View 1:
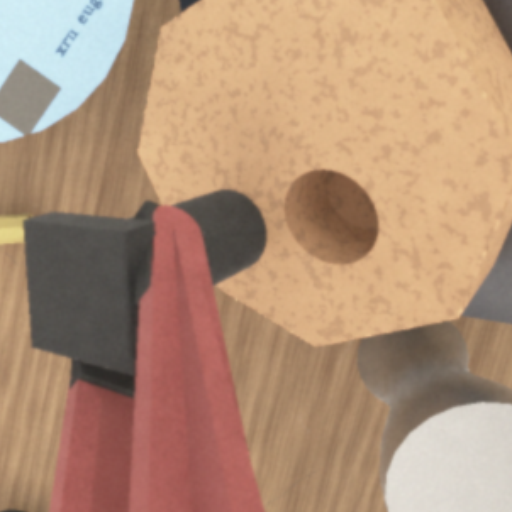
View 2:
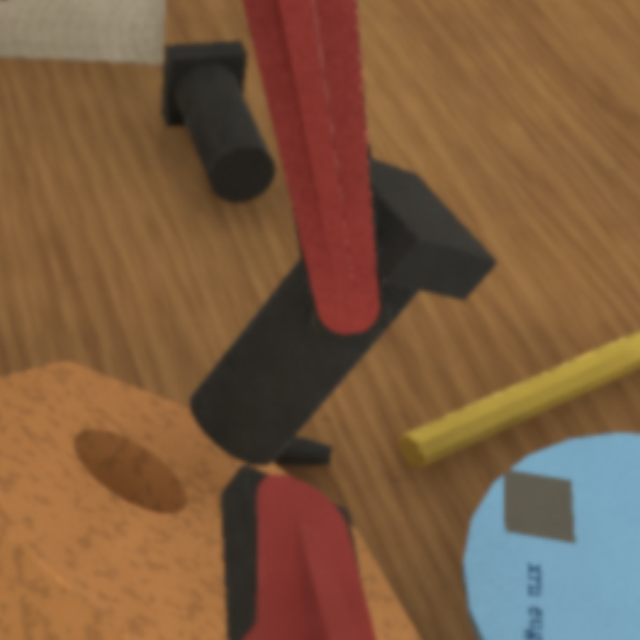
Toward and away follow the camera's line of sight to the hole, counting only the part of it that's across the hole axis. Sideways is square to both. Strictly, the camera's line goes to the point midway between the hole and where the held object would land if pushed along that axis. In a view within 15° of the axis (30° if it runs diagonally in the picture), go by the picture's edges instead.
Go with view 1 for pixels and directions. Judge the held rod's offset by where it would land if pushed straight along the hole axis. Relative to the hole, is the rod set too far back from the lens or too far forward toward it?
Too far back from the lens, 19.2 mm.
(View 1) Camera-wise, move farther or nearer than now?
Nearer
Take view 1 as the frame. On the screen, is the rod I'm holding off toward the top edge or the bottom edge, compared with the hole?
top
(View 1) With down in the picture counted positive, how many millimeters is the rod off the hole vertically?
-11.5 mm
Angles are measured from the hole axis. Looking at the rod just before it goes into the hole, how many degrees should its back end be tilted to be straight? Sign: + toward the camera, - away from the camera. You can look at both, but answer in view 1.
-6°
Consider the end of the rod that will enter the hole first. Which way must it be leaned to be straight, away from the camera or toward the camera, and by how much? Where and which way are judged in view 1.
Toward the camera, 6°
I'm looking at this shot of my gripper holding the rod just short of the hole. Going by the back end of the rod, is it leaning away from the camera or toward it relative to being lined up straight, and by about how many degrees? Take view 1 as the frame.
Toward the camera, 6°
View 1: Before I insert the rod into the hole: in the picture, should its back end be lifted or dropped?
Dropped
